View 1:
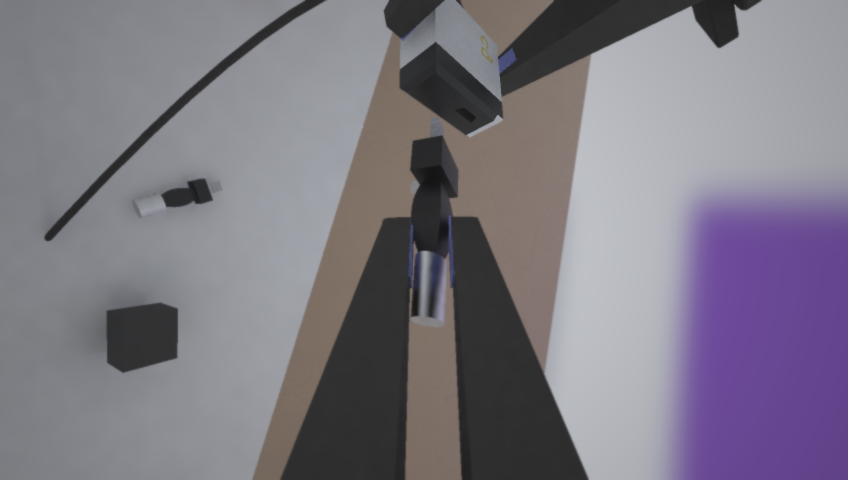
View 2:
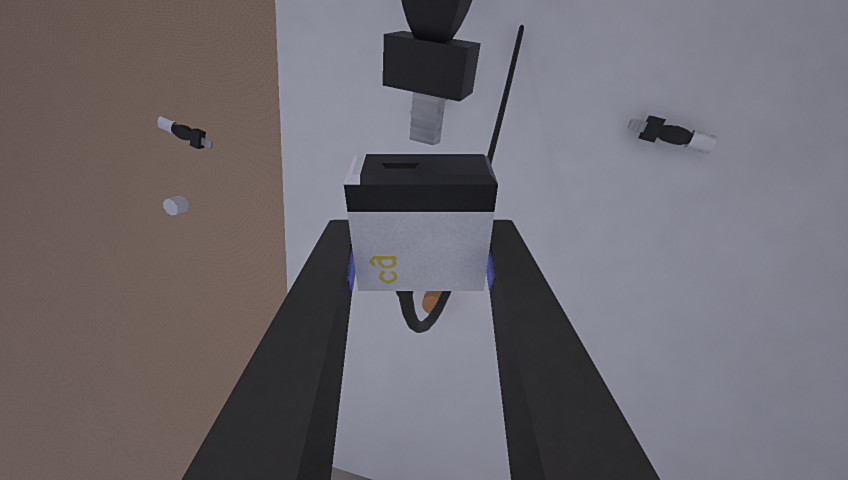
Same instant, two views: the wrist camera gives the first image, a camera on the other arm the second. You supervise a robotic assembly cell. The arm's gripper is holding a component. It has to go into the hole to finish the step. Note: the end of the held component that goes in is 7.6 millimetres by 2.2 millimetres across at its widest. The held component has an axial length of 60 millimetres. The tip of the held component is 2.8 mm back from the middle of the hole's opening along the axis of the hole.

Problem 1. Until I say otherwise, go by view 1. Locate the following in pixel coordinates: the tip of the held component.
(438, 125)
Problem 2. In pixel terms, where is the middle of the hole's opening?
(466, 114)
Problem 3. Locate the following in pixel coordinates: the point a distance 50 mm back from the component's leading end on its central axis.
(429, 283)
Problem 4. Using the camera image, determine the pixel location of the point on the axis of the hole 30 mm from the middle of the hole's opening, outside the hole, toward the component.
(471, 204)
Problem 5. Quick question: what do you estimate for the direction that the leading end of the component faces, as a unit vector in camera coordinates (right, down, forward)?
[0.06, -0.92, 0.39]
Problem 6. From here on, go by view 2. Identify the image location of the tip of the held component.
(423, 141)
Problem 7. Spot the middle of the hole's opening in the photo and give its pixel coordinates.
(400, 165)
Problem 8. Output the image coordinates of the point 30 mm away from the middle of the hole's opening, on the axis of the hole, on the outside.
(394, 3)
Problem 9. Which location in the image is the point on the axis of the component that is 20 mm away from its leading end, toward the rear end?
(432, 44)
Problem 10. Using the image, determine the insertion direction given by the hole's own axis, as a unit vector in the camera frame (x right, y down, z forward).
[0.00, 0.81, 0.59]
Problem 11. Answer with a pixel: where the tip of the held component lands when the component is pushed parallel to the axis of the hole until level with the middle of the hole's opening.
(422, 152)
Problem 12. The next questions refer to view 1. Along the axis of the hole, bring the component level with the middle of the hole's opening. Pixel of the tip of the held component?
(438, 117)
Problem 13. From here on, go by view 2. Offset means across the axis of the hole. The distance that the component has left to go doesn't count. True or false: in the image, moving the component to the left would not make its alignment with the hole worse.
True
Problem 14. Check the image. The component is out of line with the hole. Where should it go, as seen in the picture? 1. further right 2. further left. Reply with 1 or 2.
2
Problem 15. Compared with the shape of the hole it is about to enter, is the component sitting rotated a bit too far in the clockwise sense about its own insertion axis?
Yes
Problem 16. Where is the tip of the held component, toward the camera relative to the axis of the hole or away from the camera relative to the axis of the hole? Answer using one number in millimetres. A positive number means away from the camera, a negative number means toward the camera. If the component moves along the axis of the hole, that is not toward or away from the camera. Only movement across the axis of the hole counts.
7.0
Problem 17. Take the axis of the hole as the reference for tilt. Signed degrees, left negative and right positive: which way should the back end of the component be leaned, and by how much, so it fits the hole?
-5°
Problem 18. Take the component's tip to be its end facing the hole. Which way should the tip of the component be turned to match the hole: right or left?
Right
